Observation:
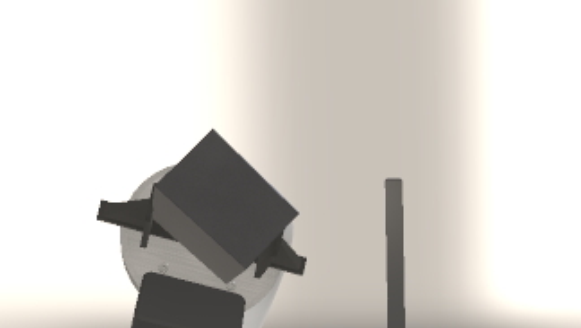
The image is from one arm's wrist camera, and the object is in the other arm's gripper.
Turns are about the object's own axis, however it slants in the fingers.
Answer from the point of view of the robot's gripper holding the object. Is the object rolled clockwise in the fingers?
No
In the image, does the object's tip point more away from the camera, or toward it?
Toward
